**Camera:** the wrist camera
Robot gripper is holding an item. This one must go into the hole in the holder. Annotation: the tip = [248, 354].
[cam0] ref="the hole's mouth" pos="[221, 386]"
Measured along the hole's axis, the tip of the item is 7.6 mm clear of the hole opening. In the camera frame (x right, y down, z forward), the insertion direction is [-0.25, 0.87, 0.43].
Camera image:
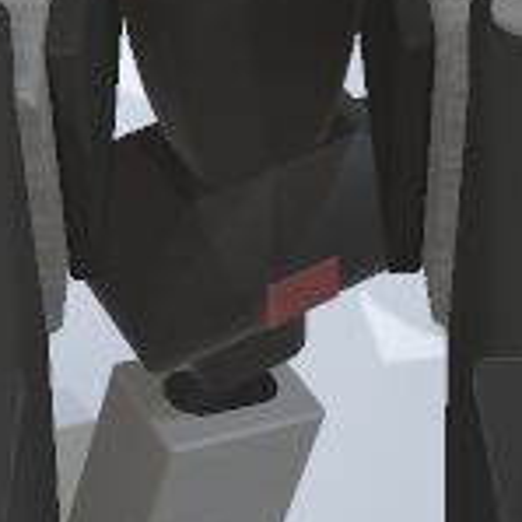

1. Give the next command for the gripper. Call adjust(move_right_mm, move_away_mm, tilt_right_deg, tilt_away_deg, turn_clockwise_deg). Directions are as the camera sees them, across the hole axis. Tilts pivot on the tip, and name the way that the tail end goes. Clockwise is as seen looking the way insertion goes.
adjust(-1.5, 3.5, 13, 13, 0)

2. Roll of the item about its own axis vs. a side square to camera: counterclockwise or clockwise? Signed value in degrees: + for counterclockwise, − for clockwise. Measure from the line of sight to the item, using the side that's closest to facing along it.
+30
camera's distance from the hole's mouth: 16.1 cm
